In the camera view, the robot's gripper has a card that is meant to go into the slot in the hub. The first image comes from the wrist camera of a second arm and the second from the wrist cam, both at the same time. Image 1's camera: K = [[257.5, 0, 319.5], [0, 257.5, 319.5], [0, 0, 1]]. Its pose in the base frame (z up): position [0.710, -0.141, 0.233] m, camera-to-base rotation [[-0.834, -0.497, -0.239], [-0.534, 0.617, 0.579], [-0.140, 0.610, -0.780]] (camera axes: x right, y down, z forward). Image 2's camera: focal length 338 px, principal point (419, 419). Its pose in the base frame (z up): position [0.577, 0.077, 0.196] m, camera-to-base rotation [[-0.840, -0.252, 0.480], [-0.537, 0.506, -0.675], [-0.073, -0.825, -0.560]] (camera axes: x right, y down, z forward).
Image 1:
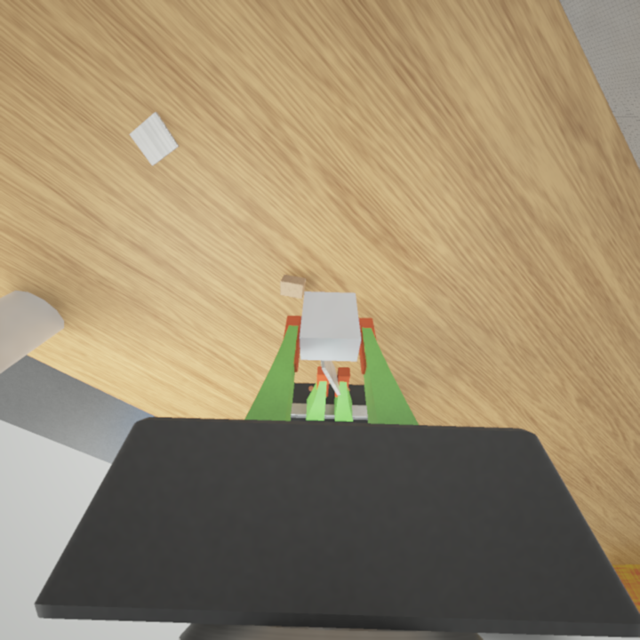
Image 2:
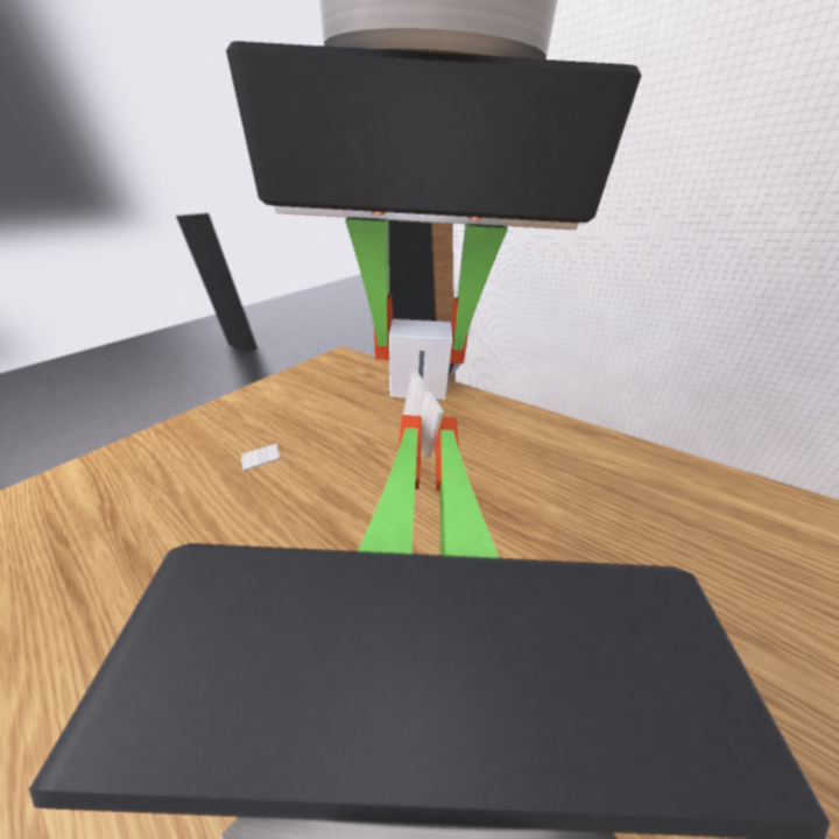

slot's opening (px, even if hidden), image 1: (330, 334)
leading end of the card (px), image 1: (321, 353)
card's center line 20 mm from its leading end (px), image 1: (330, 371)
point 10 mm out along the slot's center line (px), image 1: (329, 345)
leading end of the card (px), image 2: (409, 392)
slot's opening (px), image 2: (420, 372)
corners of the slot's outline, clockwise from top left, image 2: (419, 350), (424, 350), (422, 391), (417, 391)
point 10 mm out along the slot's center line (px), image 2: (420, 383)
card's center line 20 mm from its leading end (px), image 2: (424, 418)
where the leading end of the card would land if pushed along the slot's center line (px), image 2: (411, 371)
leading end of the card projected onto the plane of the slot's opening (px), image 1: (321, 334)

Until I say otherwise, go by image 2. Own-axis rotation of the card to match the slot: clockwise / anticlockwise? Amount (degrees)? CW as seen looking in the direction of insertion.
9° anticlockwise

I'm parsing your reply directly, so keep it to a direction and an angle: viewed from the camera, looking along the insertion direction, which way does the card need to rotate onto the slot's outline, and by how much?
counterclockwise 9°

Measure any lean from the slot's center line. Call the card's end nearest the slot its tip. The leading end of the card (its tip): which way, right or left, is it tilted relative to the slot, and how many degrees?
Left, 21°

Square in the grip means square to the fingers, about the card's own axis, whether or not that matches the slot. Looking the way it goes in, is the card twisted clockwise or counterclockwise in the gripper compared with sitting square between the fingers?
It's twisted clockwise in the gripper.
